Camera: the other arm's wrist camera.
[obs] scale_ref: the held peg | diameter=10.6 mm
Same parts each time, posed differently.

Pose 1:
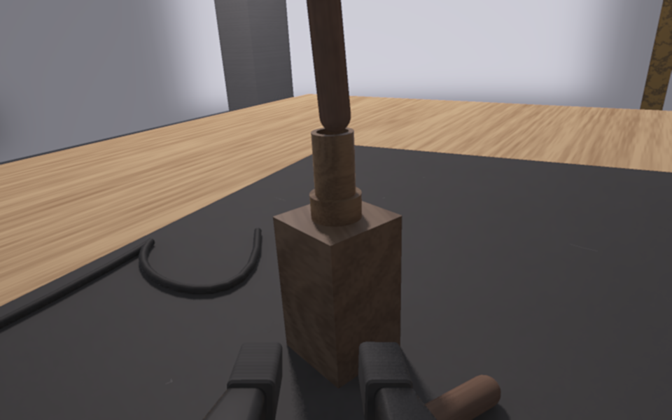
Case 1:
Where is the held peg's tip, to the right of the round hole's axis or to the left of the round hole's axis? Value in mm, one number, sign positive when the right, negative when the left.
1.4
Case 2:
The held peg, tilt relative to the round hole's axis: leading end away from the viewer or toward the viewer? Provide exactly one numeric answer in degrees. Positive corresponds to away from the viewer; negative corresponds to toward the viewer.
-2
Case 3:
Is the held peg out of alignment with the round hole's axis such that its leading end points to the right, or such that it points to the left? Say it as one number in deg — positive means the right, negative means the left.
3
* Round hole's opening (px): (332, 131)

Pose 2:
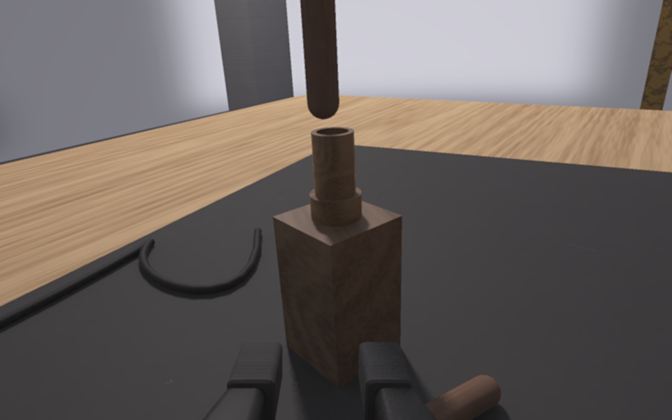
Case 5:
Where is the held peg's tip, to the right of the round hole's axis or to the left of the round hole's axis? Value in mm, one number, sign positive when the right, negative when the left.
-2.6
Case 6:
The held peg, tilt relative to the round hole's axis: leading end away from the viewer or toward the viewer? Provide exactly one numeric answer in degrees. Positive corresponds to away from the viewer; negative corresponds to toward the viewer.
0
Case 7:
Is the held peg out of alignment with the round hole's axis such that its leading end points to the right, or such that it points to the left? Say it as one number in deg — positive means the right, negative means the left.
0
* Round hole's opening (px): (332, 131)

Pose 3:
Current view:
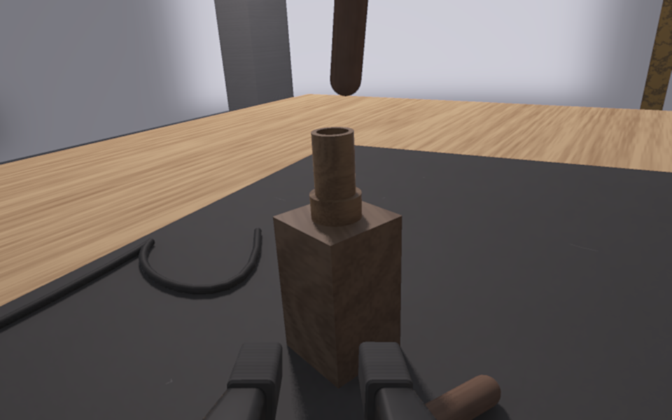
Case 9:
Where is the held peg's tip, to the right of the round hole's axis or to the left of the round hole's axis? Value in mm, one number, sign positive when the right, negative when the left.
4.6
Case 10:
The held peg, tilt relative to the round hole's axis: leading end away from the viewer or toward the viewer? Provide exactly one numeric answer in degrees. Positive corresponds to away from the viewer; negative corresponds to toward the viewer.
2
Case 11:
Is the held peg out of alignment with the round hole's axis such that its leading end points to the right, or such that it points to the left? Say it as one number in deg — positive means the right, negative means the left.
-6
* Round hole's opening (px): (332, 131)

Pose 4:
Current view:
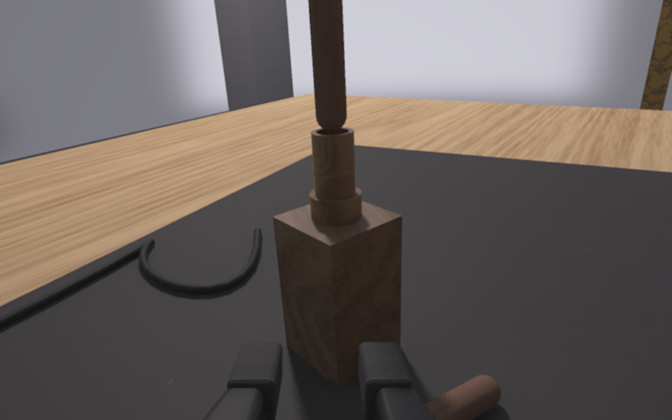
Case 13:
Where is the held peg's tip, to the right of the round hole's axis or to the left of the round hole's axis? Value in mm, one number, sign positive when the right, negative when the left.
-0.1
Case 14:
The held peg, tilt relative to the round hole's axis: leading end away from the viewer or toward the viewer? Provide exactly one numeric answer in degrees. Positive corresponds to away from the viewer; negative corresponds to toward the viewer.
0
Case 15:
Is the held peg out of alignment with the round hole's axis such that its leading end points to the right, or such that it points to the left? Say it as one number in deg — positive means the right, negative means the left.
0
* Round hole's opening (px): (332, 131)

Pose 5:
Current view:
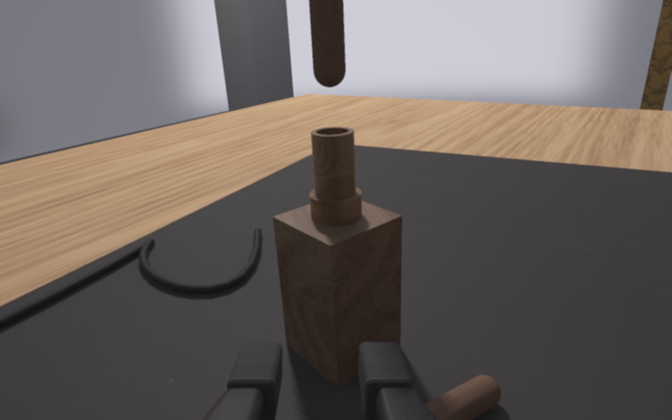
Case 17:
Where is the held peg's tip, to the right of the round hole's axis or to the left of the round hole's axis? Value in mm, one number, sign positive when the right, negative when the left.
0.0
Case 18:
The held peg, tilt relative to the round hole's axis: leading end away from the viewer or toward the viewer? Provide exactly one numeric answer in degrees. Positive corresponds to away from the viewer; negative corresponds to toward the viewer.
0
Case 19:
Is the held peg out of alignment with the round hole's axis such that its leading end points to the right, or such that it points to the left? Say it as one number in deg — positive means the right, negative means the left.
0
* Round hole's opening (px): (332, 131)

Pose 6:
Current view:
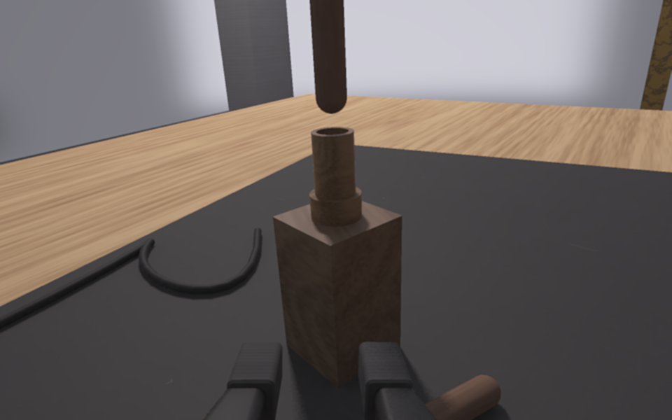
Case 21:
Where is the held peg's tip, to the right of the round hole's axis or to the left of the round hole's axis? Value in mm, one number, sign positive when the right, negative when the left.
0.2
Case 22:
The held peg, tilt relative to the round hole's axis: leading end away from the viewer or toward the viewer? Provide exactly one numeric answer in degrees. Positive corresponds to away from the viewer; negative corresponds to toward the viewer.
0
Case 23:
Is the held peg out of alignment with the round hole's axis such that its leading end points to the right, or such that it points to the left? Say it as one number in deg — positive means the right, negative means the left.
0
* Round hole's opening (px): (332, 131)

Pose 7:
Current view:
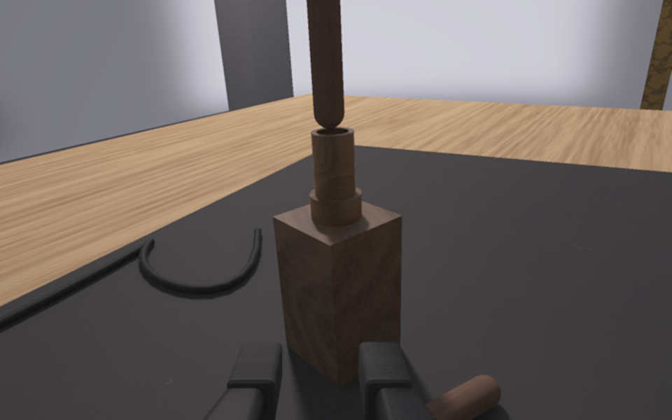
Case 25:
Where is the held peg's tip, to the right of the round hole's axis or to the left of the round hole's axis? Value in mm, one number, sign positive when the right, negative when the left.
-0.8
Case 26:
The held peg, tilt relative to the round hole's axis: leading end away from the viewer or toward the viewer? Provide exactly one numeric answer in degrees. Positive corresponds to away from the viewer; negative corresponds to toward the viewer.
0
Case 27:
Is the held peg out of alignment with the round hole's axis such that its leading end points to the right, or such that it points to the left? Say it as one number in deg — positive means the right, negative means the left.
0
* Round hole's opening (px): (332, 131)

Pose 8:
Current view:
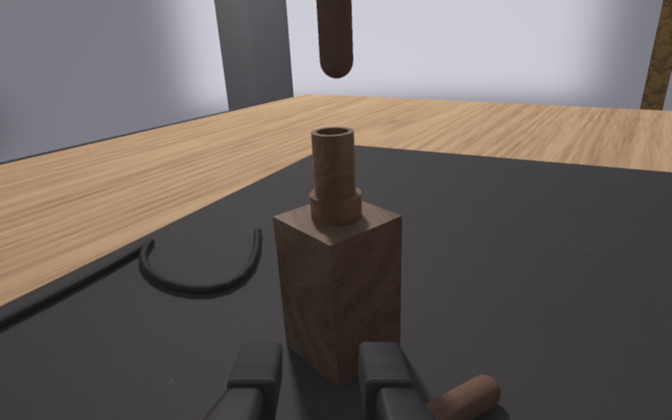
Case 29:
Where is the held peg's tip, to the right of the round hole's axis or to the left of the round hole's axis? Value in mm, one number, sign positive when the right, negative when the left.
2.4
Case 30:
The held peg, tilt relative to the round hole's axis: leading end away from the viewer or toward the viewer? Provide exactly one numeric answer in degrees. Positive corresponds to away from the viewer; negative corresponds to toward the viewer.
1
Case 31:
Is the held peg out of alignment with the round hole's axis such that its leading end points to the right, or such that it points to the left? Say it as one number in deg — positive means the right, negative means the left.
0
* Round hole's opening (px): (332, 131)
